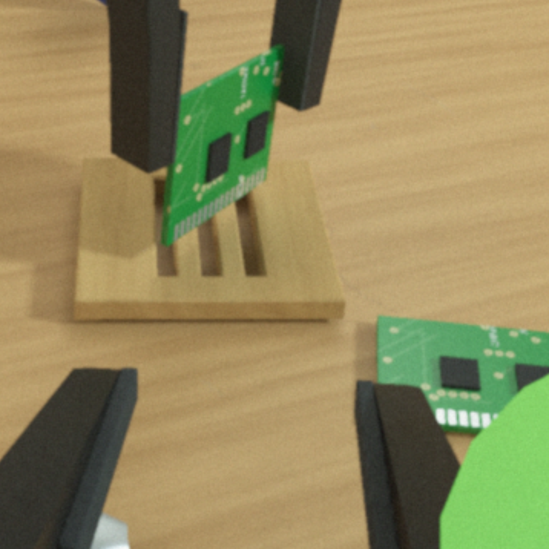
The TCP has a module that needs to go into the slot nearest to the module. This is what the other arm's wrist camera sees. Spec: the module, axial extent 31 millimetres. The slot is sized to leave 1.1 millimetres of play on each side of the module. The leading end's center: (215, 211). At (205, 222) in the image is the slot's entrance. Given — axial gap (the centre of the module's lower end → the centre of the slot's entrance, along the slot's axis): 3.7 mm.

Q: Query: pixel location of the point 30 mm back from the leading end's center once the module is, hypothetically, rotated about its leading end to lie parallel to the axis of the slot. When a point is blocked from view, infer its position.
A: (222, 75)
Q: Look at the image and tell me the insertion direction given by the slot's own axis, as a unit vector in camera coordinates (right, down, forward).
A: [-0.06, 0.79, 0.60]
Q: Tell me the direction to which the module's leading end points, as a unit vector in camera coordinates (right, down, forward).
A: [-0.12, 0.79, 0.60]
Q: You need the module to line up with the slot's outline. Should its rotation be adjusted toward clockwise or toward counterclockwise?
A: It should be adjusted toward counterclockwise.
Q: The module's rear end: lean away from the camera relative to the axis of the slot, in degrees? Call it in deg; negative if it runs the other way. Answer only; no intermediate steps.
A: +0.3
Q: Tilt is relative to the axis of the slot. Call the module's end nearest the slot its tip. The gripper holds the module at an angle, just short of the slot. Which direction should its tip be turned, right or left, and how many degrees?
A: Right, 3.3 degrees
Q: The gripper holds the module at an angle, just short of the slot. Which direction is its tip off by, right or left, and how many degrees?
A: Left, 3.3 degrees
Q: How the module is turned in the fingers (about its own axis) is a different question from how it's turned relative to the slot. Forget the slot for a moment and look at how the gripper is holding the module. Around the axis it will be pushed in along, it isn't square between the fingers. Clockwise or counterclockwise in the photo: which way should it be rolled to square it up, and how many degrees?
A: clockwise, 9.0 degrees
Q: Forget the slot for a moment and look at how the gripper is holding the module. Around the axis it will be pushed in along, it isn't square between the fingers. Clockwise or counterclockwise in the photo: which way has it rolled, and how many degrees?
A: counterclockwise, 9.0 degrees
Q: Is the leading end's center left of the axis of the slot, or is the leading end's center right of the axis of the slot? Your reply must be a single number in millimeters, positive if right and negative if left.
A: +2.0
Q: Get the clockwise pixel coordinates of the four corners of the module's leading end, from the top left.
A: (160, 244), (259, 178), (265, 181), (166, 247)
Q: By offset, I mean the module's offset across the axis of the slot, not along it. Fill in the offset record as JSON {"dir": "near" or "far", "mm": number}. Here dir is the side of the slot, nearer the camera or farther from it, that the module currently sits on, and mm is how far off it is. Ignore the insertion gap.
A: {"dir": "near", "mm": 1.1}
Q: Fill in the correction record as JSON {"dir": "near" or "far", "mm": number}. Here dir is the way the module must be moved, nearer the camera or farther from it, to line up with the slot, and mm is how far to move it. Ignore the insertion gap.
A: {"dir": "far", "mm": 1.1}
